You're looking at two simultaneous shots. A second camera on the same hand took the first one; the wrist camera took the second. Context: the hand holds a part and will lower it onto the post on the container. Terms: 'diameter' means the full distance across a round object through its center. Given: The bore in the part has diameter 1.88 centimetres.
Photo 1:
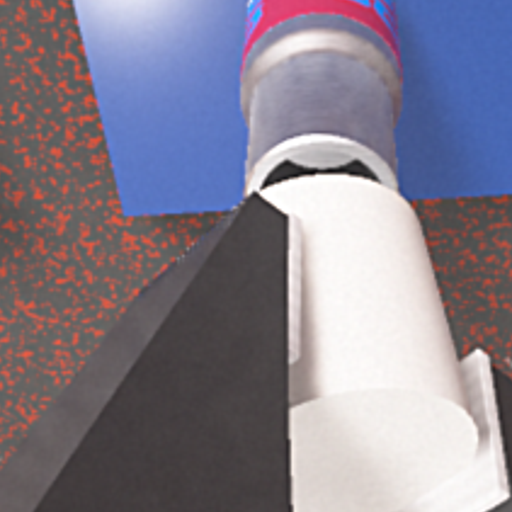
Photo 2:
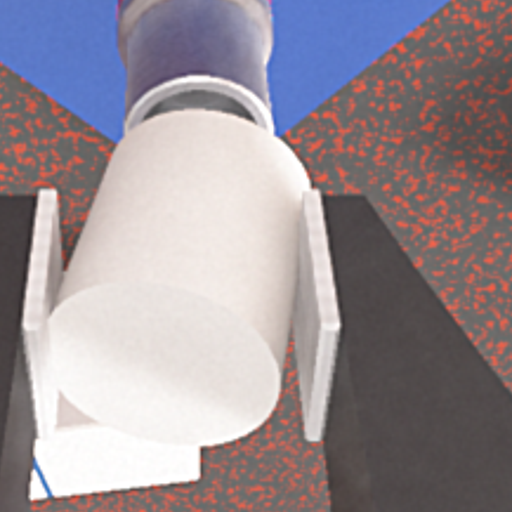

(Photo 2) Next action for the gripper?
Tilt the part's tail end 12° right, pivoting on its leading end. Shift the part 0.9 mm left. Then guide it straight on.
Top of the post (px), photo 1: (321, 202)
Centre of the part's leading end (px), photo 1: (315, 251)
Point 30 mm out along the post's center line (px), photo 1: (321, 401)
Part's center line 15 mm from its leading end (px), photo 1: (337, 366)
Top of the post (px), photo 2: (198, 139)
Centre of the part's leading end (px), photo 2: (208, 192)
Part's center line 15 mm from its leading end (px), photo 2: (181, 288)
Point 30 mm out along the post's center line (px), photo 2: (205, 334)
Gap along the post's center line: 9.2 mm
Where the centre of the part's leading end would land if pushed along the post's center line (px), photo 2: (206, 139)
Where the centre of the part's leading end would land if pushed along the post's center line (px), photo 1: (315, 198)
